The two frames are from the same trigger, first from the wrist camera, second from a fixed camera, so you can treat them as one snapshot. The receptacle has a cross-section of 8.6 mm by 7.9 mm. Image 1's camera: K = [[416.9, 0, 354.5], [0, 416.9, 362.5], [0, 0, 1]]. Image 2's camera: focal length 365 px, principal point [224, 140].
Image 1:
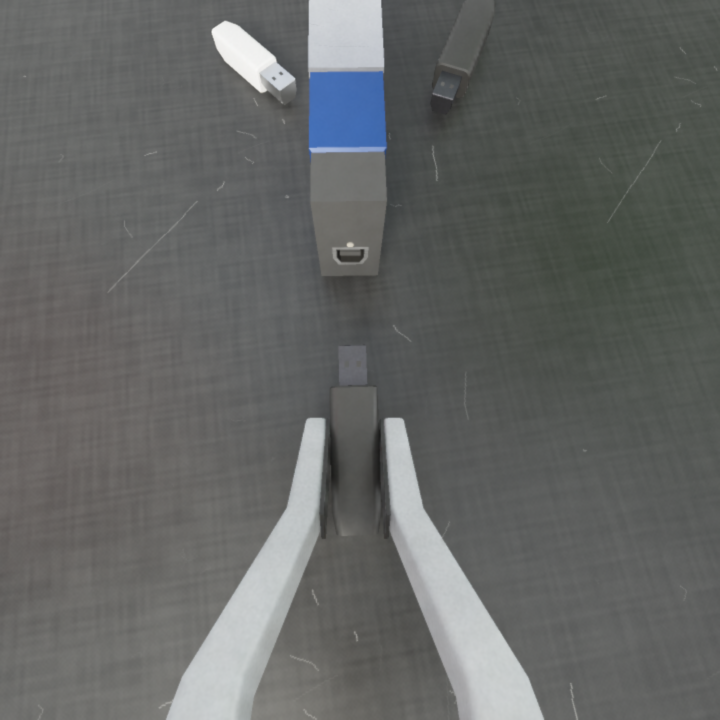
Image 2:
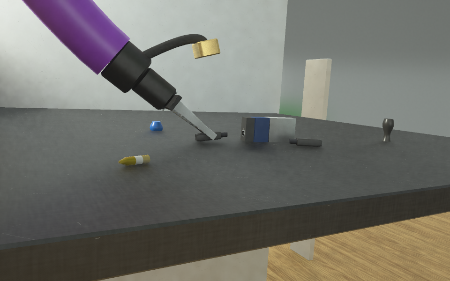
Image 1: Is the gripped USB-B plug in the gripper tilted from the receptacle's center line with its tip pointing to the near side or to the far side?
near side
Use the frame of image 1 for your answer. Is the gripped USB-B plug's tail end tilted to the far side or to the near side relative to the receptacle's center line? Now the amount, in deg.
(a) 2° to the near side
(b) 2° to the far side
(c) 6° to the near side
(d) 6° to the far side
d
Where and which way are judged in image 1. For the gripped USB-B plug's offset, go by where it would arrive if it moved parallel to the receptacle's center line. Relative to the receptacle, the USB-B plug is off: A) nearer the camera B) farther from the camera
B
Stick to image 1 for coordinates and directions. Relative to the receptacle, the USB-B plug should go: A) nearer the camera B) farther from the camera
A
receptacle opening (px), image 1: [350, 256]
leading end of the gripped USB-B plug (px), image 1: [352, 347]
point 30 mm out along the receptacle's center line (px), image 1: [352, 347]
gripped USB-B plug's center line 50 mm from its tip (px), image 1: [357, 522]
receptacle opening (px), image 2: [243, 133]
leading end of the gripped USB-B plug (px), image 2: [226, 134]
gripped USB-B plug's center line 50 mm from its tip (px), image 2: [197, 137]
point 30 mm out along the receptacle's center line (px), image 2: [226, 133]
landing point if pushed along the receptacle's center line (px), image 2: [243, 134]
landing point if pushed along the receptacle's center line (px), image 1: [350, 259]
